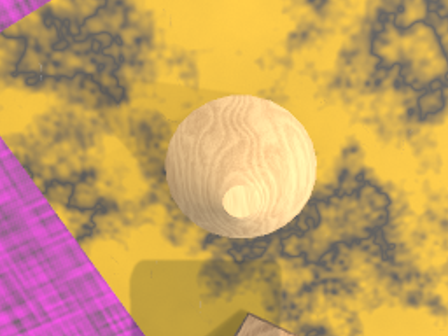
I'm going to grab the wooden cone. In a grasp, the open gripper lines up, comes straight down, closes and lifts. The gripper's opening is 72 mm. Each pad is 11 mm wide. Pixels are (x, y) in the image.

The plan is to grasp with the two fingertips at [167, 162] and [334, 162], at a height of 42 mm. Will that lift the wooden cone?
No
